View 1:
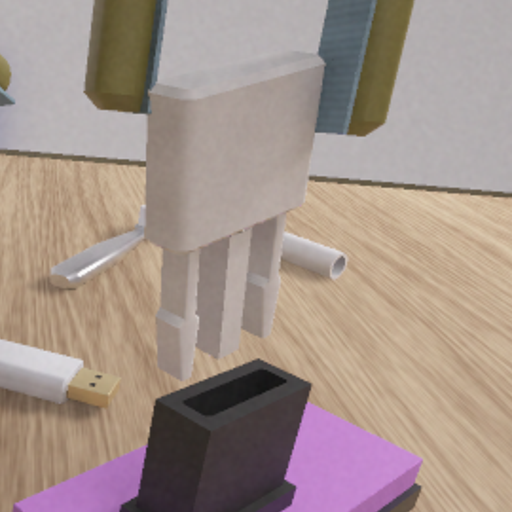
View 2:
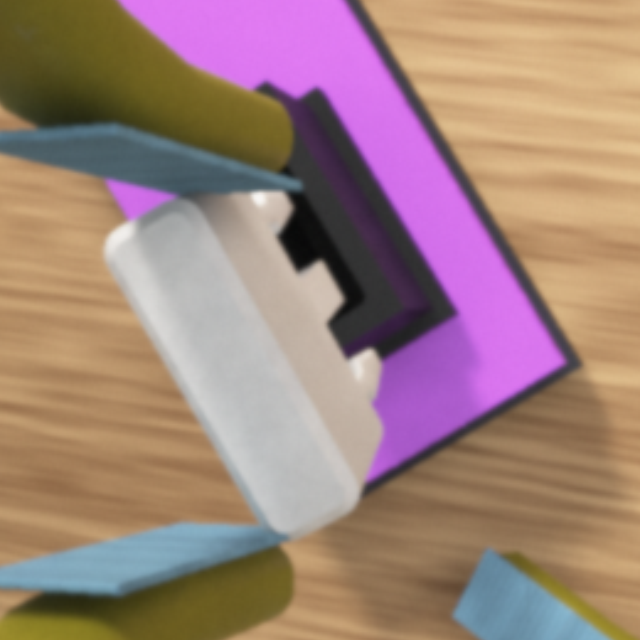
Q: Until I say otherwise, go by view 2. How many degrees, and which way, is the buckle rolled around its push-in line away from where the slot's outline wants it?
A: 3° clockwise.

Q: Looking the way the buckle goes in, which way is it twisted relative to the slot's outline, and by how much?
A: Clockwise, 3°

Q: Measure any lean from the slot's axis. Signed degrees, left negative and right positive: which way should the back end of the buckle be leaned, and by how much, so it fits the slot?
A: -5°

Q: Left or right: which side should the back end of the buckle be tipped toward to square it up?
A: Left

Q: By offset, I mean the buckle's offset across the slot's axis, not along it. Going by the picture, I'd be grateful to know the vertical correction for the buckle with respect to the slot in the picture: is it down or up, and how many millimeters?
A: Up, 8.0 mm

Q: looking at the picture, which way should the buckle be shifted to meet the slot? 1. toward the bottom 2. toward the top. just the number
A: 2

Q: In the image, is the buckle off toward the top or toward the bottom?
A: Bottom

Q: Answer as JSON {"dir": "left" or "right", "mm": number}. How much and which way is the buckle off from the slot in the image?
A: {"dir": "right", "mm": 4.7}

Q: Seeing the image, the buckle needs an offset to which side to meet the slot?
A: The left

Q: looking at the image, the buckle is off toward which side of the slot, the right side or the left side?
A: the right side

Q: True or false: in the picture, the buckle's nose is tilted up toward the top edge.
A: True

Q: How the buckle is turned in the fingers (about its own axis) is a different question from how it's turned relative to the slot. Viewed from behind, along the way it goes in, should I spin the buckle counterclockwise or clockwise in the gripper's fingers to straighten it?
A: clockwise
